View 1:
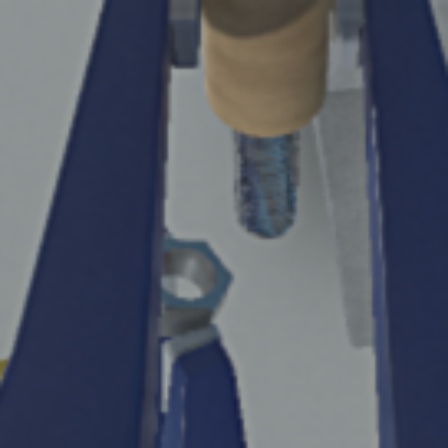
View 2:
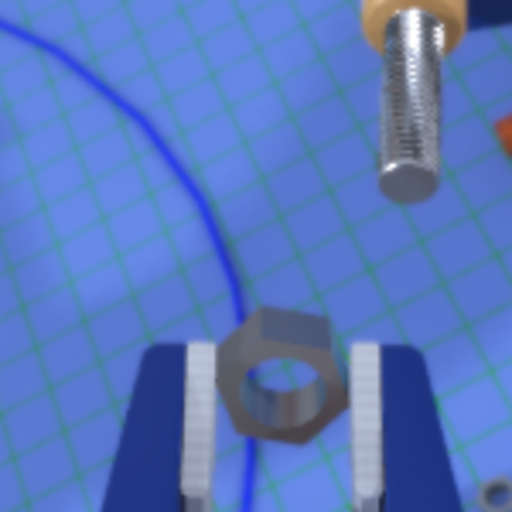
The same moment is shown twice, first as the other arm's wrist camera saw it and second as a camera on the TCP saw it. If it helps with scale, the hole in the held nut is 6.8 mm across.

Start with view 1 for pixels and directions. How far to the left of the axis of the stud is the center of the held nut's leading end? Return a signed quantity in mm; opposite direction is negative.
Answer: 8

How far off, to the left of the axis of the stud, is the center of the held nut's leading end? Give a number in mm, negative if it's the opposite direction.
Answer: 8

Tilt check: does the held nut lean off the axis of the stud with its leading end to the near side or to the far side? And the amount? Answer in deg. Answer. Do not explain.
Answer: Far side, 10.1°

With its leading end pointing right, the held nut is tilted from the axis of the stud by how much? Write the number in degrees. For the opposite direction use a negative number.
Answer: 14.5

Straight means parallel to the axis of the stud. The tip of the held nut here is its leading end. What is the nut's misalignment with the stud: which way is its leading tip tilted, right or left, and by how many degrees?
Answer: Right, 14.5 degrees

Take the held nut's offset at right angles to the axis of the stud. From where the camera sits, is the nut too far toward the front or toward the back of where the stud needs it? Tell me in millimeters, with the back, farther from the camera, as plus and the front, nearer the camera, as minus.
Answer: +7 mm
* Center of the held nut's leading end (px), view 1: (185, 272)
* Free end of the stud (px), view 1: (265, 213)
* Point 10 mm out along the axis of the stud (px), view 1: (265, 263)
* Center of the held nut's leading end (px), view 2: (283, 356)
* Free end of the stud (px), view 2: (408, 184)
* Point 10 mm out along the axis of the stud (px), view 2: (405, 265)
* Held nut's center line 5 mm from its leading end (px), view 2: (283, 392)
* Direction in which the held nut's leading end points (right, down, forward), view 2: [-0.01, -0.55, 0.84]
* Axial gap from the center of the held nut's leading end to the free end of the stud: 25 mm
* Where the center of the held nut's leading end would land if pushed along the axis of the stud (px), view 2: (303, 140)
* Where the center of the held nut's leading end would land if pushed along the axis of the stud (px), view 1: (177, 152)
